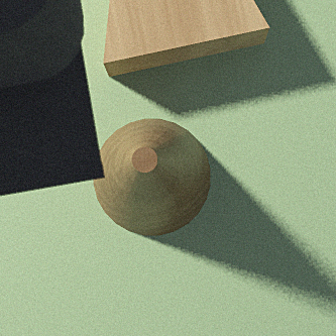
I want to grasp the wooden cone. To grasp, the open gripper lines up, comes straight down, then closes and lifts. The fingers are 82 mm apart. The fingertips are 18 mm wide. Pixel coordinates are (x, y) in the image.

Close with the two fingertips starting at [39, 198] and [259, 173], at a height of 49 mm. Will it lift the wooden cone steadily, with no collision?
Yes.
